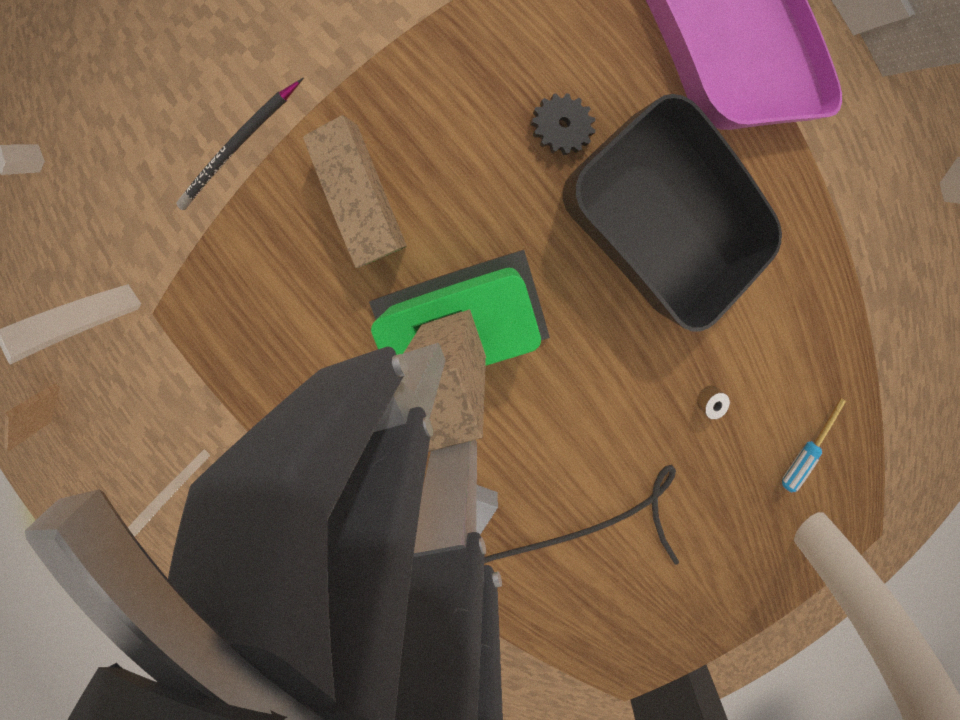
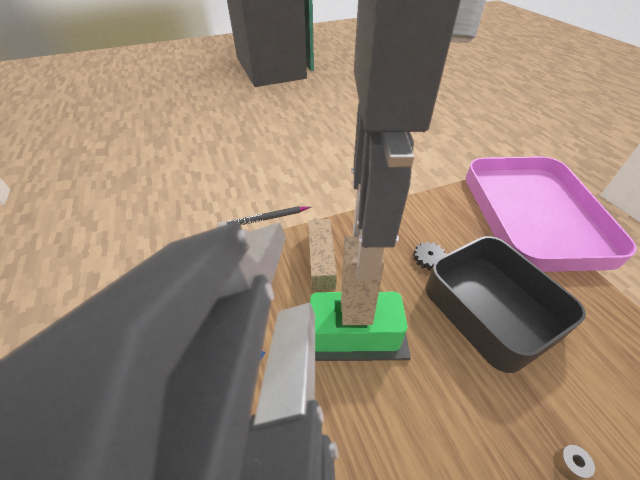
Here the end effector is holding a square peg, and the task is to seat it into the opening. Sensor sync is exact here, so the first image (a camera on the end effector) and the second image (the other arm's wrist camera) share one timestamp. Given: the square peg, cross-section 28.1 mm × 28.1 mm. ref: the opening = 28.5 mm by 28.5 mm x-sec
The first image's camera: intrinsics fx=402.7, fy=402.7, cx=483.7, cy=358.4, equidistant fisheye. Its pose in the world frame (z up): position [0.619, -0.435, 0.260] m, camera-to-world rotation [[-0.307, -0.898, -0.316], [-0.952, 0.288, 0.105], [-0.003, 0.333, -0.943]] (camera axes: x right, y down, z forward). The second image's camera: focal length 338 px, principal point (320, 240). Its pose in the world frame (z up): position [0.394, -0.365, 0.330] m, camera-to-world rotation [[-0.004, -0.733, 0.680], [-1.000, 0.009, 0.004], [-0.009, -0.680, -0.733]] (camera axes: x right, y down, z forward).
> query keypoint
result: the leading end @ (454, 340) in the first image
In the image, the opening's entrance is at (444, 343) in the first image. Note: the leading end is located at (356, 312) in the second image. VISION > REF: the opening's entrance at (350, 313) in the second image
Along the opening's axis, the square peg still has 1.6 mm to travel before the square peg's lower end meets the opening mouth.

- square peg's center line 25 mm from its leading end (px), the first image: (449, 354)
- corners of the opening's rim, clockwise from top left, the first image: (412, 327), (460, 311), (476, 358), (429, 372)
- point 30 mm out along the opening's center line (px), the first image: (438, 361)
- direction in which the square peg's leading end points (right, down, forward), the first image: [0.02, -0.33, 0.94]
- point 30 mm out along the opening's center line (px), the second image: (352, 295)
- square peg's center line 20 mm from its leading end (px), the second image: (357, 300)
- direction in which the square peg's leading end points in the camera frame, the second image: [0.02, 0.68, 0.73]
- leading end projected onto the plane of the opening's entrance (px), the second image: (356, 312)
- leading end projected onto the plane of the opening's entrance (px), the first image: (454, 339)
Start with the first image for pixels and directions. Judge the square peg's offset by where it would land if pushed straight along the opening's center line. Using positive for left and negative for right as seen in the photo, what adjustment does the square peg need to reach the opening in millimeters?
+5 mm
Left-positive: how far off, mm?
-5 mm
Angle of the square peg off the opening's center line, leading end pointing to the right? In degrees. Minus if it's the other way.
1
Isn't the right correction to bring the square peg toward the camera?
No
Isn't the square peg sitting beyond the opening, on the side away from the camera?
No
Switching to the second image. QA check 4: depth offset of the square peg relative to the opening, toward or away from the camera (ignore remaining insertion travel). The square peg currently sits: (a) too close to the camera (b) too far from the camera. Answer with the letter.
b
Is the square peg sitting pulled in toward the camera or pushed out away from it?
Pushed out away from the camera, 1 mm.
